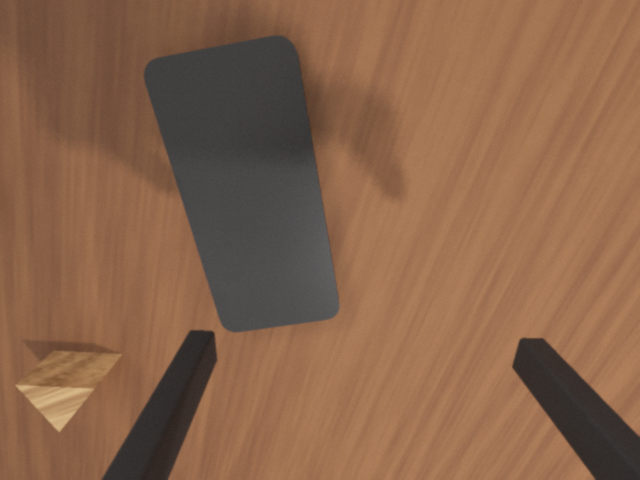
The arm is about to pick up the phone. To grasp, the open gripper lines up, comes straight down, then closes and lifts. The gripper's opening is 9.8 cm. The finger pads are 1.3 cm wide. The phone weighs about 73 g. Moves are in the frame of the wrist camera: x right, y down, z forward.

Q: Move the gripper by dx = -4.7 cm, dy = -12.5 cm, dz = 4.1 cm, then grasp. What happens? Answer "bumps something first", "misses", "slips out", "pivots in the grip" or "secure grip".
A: slips out

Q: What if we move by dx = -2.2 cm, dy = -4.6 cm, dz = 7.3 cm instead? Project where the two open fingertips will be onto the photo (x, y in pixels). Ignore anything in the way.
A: (215, 219) and (396, 224)

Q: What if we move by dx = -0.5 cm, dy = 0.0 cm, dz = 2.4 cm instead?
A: (221, 327) and (466, 332)

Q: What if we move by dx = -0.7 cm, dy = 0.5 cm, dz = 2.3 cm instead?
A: (215, 340) and (463, 346)

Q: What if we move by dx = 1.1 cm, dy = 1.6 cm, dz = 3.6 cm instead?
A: (266, 356) and (492, 361)
